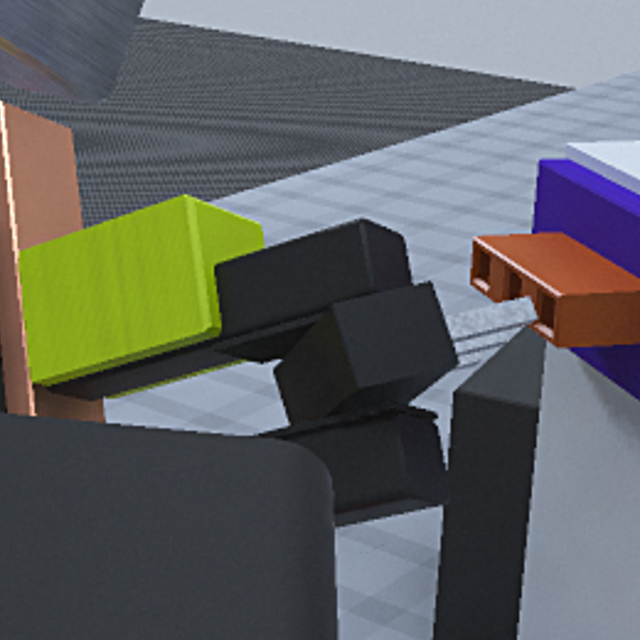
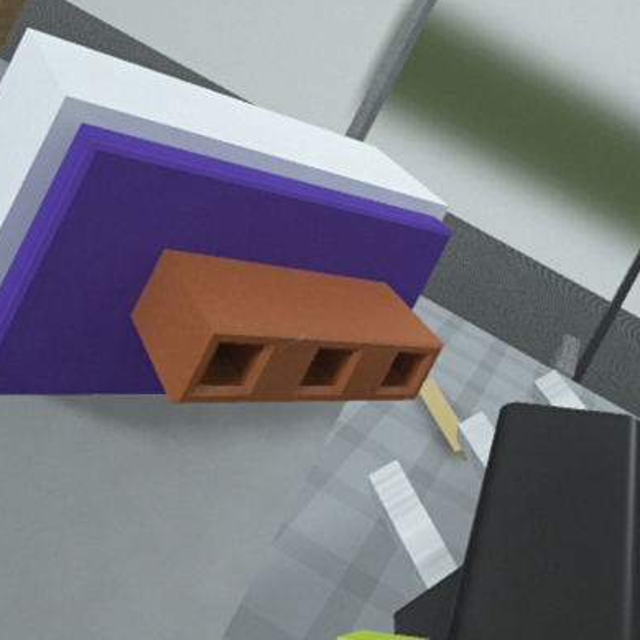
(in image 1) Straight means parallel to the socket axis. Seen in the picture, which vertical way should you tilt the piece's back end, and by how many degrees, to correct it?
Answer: Up, 10°

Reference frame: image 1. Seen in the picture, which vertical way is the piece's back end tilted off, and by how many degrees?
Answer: Down, 10°

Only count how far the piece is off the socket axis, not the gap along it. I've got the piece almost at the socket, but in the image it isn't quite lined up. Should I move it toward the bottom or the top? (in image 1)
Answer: top

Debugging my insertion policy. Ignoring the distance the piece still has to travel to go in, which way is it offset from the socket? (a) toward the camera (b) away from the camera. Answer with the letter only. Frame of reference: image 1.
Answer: a

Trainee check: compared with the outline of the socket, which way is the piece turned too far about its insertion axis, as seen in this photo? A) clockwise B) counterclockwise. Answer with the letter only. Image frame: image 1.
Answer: B

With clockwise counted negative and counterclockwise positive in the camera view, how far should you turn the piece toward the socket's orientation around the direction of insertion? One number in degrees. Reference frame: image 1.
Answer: -36°
